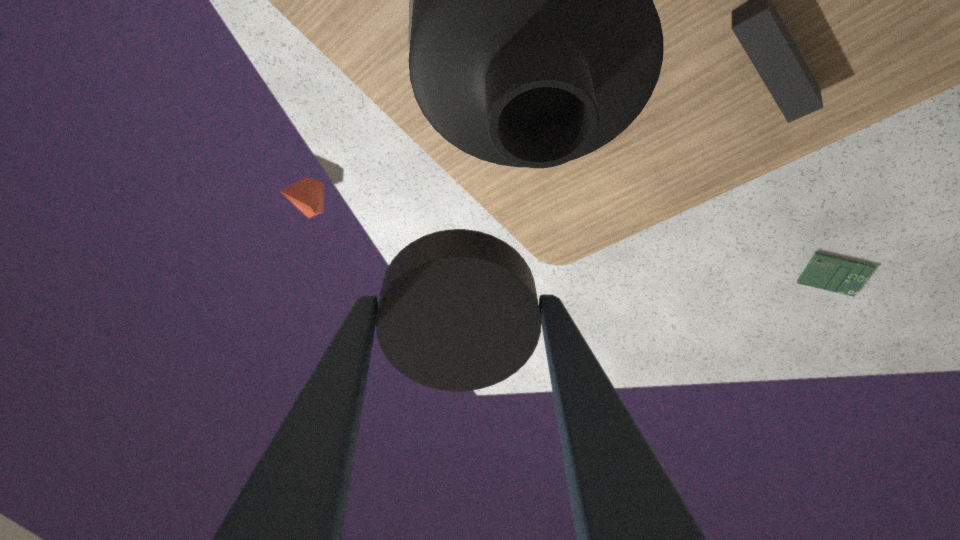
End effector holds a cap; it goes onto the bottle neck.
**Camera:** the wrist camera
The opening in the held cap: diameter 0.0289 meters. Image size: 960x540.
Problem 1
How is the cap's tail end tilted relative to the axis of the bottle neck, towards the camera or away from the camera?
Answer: towards
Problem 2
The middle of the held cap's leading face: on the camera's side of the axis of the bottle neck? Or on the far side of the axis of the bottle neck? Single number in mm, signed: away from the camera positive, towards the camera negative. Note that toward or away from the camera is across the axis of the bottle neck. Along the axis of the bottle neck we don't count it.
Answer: +5.9
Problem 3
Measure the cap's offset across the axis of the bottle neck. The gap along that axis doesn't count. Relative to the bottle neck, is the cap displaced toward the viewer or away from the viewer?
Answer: Away from the viewer
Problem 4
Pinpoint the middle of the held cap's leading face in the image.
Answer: (458, 296)
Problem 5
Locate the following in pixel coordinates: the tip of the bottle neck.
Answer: (543, 126)
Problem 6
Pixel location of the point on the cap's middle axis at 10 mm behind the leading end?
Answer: (458, 324)
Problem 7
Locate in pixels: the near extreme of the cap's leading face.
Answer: (450, 228)
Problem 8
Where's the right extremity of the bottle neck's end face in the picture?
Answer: (597, 122)
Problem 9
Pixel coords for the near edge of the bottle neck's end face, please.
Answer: (542, 80)
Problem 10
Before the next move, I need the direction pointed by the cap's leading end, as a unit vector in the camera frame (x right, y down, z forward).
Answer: [-0.03, -0.52, 0.85]
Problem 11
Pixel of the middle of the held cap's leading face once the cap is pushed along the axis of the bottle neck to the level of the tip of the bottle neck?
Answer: (458, 151)
